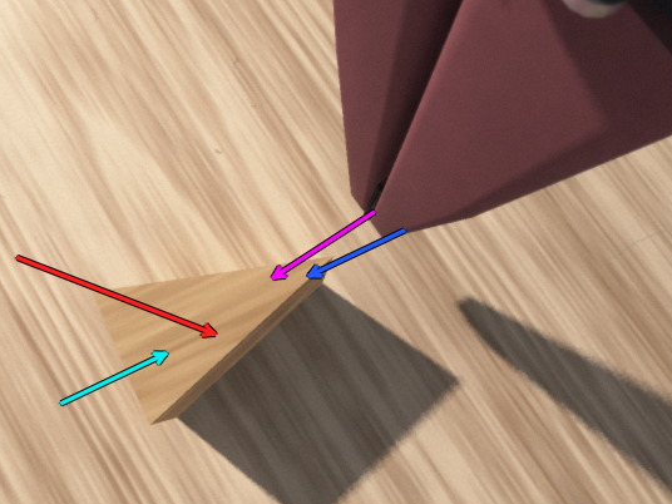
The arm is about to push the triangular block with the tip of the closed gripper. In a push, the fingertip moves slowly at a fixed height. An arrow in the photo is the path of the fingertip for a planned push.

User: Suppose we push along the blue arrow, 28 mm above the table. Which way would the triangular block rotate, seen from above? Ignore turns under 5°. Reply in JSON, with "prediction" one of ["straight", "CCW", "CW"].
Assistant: {"prediction": "straight"}
